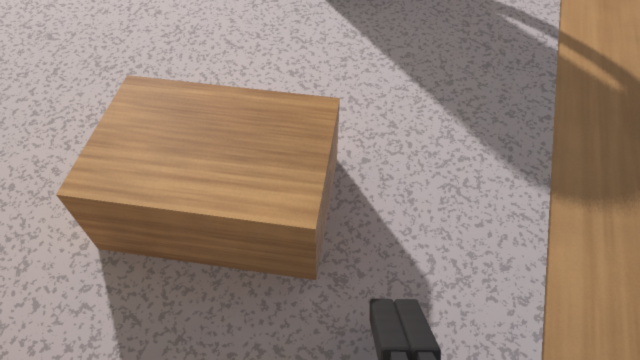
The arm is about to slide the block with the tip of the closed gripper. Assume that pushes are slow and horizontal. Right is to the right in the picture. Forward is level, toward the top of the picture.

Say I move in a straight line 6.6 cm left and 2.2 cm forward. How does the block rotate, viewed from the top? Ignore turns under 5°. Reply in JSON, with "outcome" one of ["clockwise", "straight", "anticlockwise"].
{"outcome": "straight"}
